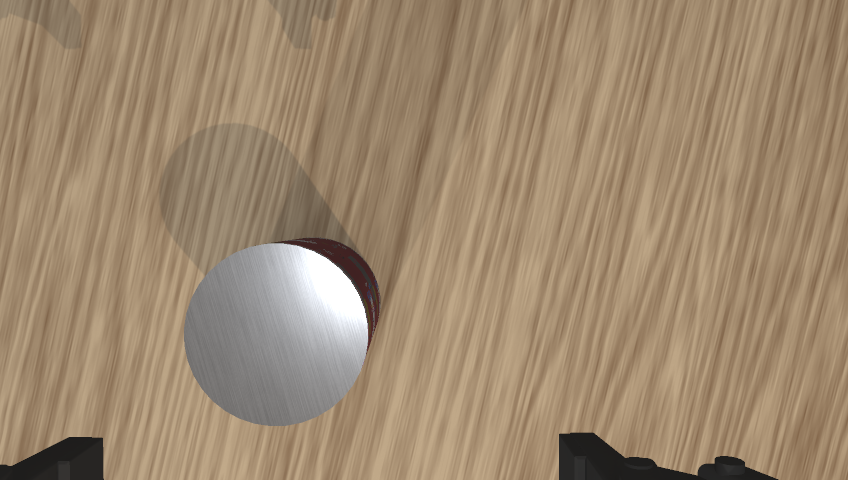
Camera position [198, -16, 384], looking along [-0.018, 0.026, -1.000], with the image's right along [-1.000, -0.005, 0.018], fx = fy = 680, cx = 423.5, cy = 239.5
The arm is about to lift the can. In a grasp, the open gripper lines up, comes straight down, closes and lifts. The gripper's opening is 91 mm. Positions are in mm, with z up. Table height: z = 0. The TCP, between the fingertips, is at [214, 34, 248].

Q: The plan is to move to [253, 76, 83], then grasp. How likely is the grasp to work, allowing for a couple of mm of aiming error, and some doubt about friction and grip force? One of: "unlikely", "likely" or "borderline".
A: unlikely

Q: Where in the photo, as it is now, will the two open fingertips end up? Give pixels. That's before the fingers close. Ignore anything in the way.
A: [184, 429] and [390, 427]

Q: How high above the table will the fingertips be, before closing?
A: 83 mm

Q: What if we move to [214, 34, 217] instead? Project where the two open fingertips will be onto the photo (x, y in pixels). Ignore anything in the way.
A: [160, 426] and [531, 423]

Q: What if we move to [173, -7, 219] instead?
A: [328, 262] and [701, 260]

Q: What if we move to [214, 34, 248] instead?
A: [104, 470] and [558, 466]

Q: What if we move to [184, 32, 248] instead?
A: [257, 459] and [707, 455]

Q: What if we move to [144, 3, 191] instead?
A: [443, 289] and [760, 287]

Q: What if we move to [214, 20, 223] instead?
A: [152, 375] and [536, 372]

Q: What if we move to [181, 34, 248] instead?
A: [271, 472] and [721, 467]
